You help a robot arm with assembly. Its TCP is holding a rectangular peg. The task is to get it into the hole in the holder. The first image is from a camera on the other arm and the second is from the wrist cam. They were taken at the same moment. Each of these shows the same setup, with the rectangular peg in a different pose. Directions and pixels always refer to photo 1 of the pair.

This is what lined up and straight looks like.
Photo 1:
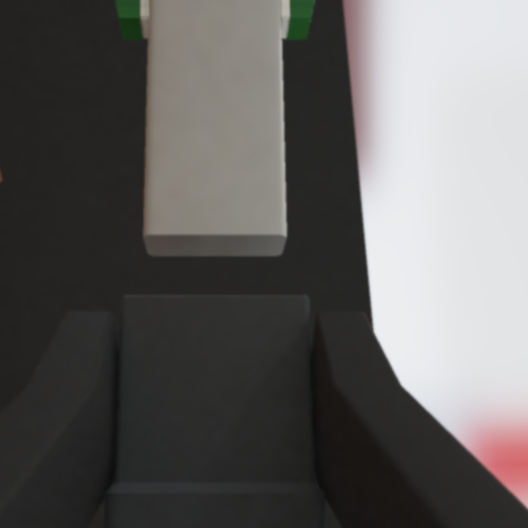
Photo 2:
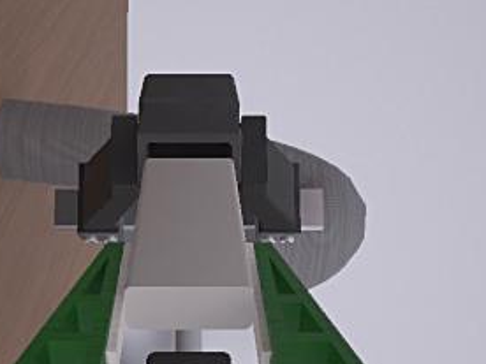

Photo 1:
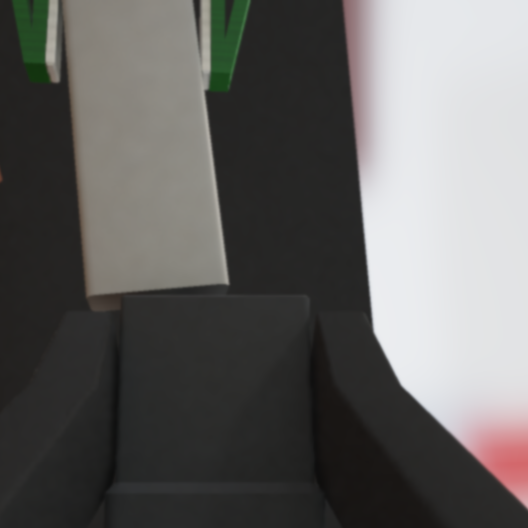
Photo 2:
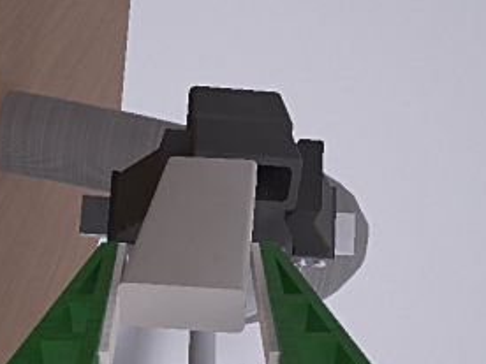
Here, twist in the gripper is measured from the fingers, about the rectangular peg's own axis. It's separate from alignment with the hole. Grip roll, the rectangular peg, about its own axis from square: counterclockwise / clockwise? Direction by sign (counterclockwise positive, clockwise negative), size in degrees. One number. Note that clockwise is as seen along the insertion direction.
0.0

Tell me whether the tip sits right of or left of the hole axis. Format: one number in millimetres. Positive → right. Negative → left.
-10.2

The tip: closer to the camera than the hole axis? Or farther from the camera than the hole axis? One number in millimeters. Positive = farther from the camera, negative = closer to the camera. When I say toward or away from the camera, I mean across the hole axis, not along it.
2.9
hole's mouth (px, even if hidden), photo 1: (214, 308)
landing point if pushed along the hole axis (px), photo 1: (158, 312)
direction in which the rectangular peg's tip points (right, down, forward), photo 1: [0.12, 0.98, -0.19]

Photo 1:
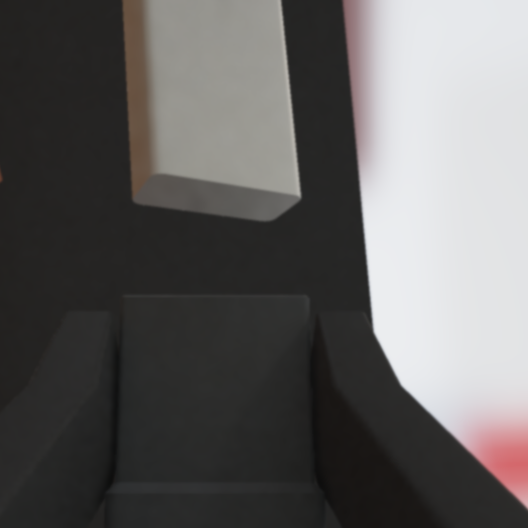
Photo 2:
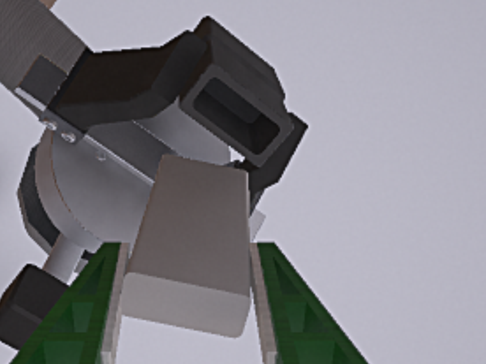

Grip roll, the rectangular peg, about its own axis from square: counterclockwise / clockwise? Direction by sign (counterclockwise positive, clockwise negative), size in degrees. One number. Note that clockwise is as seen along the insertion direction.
-11.2

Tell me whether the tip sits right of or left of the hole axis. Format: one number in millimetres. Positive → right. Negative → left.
0.6

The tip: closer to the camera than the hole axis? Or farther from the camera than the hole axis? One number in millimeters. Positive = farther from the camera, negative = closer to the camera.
-17.4
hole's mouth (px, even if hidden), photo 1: (214, 308)
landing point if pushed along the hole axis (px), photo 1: (218, 276)
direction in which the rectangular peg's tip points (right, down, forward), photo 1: [0.07, 0.98, -0.18]

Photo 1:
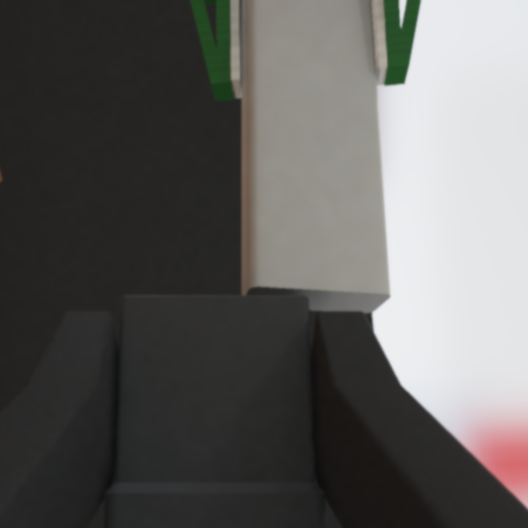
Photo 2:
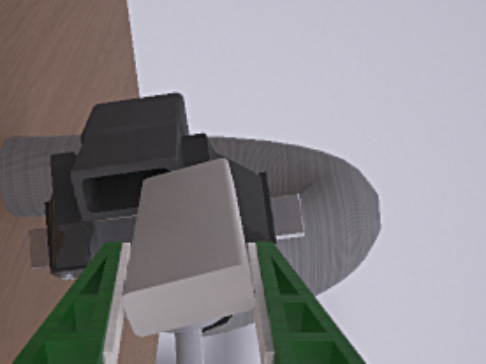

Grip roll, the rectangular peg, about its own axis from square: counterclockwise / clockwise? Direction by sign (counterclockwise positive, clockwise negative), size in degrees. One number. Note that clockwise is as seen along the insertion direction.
16.0

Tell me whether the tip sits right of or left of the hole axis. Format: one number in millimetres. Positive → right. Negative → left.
17.9
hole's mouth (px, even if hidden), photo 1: (214, 308)
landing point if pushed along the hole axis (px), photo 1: (315, 308)
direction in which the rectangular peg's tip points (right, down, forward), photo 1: [-0.01, 0.97, -0.25]

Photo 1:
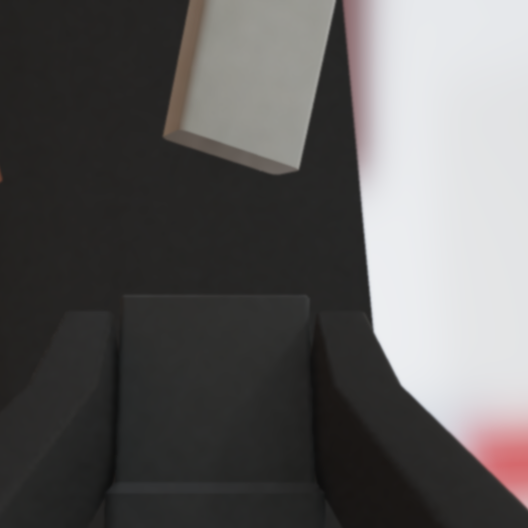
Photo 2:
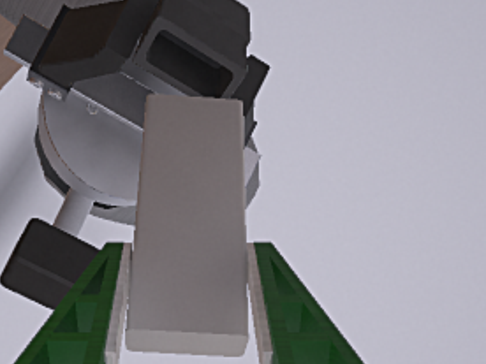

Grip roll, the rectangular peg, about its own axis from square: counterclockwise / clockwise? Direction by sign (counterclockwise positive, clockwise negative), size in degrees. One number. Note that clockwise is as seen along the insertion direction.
-4.0

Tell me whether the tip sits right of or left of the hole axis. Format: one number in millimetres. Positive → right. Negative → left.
3.2

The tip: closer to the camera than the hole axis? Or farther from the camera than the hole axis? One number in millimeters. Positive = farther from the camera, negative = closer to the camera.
0.5
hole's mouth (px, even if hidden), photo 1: (214, 308)
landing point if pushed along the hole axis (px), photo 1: (232, 309)
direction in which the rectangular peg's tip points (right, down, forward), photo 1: [-0.21, 0.97, 0.09]
